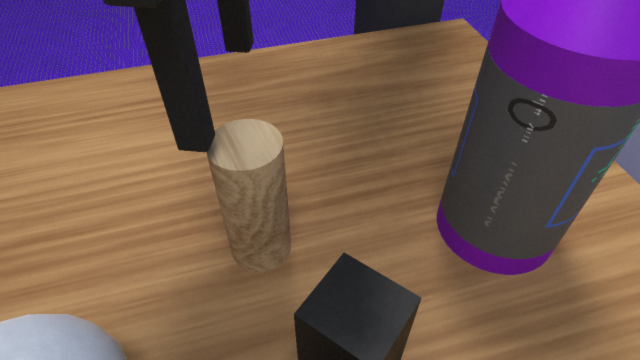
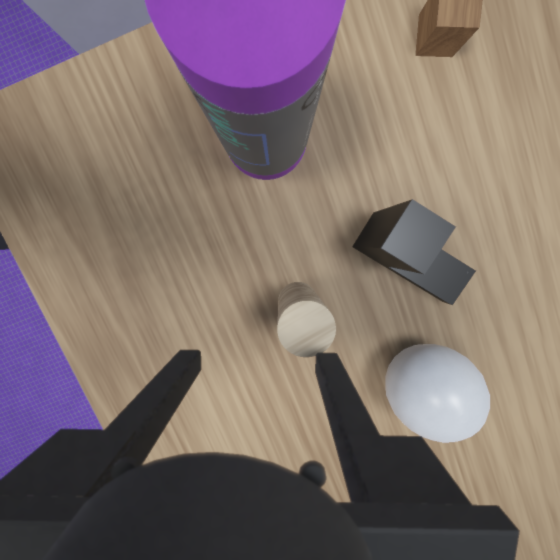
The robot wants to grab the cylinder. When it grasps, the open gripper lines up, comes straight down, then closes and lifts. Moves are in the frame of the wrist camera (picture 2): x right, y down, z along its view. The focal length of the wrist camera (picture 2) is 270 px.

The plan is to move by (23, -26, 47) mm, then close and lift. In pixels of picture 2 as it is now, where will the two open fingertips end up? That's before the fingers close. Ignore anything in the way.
(253, 303) and (339, 305)

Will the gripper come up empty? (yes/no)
no

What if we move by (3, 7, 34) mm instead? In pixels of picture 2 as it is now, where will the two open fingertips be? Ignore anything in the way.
(221, 355) and (313, 357)

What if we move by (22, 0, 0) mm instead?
(242, 361) and (356, 363)
